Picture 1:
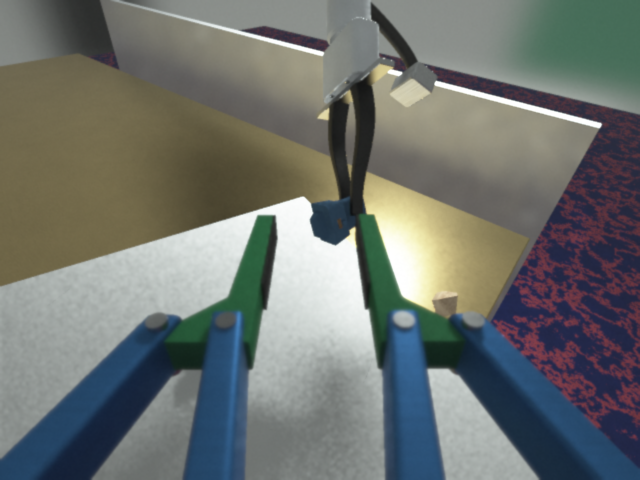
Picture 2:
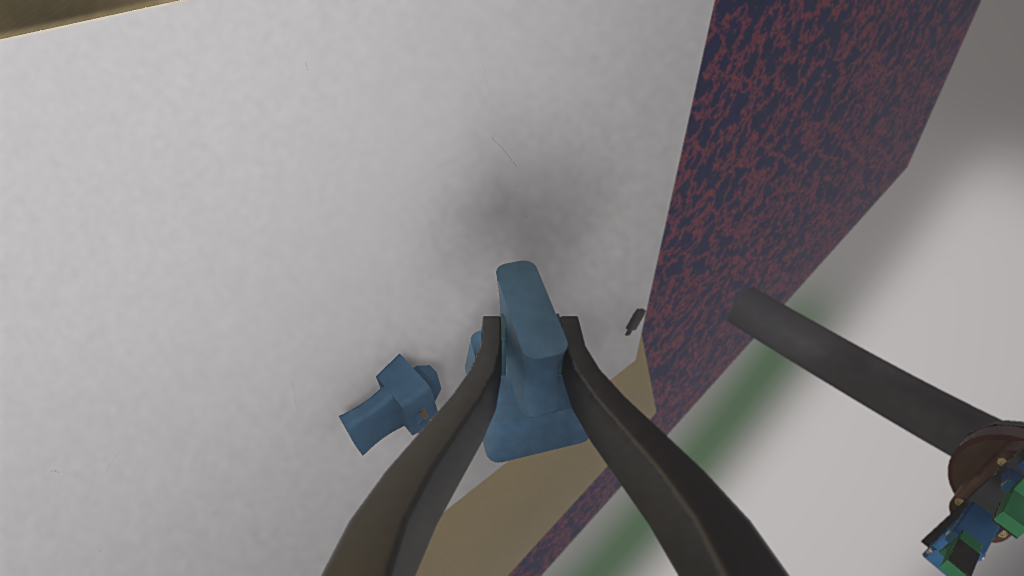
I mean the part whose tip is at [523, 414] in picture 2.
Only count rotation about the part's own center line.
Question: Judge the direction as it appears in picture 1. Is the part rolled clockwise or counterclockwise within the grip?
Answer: clockwise
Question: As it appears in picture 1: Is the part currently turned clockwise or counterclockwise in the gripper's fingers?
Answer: clockwise
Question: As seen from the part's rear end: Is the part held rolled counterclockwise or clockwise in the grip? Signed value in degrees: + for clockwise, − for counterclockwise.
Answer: -14
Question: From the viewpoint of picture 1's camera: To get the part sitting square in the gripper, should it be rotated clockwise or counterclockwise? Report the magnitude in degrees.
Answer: 14° counterclockwise
